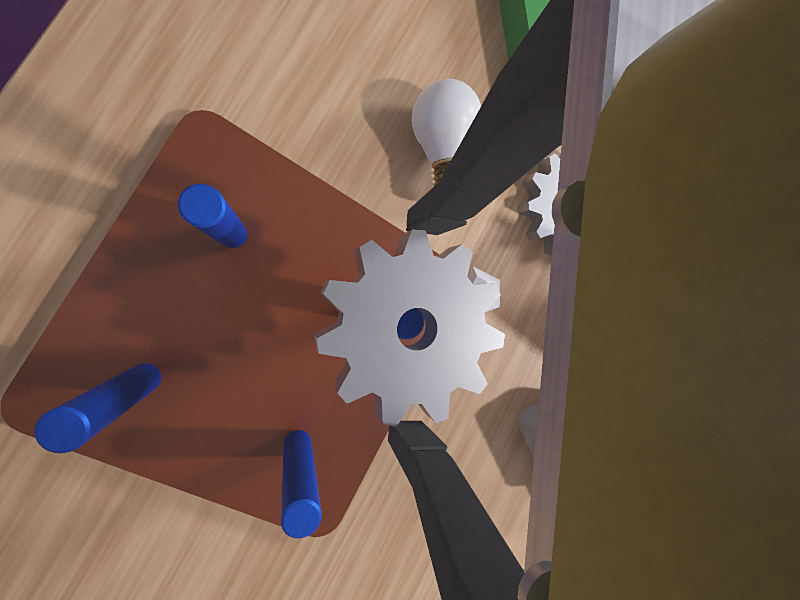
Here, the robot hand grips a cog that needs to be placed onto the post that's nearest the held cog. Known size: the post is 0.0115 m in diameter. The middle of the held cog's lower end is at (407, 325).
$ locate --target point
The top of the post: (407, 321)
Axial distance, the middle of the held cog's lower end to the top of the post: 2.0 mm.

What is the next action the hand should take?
Shift the cog 1 mm toward the top of the picture. Then push it straight on.

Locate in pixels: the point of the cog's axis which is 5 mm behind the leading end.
(412, 327)

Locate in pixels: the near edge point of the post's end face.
(392, 316)

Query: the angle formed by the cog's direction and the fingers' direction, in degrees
0°

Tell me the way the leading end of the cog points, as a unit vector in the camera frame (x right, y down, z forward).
[-0.28, -0.03, 0.96]

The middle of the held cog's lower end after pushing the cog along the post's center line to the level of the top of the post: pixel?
(405, 325)

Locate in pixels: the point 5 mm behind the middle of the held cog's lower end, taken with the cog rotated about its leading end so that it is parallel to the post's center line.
(412, 327)
